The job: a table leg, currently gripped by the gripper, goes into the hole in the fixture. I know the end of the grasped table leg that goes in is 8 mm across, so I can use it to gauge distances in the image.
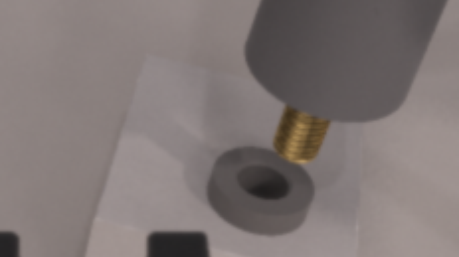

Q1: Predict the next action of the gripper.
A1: Swing the table leg's upper end 3° away from the viewer, pivoting on its leading end. Shift the table leg 3 mm to the left and 3 mm away from the viewer. Then guide it straight in.
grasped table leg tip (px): (294, 148)
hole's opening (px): (263, 180)
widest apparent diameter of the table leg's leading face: 47 px
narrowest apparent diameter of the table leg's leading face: 29 px
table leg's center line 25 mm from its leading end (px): (341, 27)
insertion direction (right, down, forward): [-0.15, 0.72, 0.67]
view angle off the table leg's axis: 51°
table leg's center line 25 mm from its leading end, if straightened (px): (340, 21)
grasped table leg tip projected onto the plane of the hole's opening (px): (277, 195)
